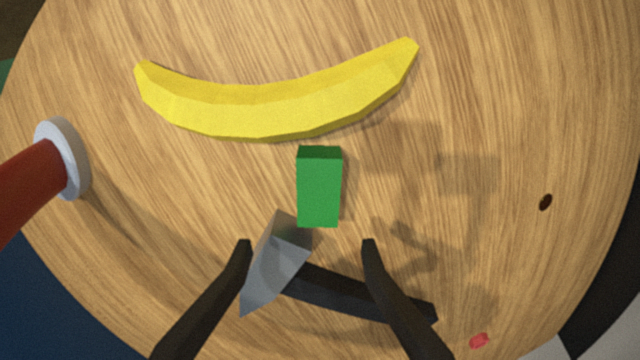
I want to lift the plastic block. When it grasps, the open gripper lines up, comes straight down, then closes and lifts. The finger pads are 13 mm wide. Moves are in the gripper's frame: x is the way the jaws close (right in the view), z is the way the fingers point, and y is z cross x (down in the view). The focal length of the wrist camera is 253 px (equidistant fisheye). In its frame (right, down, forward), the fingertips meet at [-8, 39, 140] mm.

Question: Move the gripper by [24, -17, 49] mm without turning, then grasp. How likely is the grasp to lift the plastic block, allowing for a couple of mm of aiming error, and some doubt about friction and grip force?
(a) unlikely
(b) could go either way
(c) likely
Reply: b
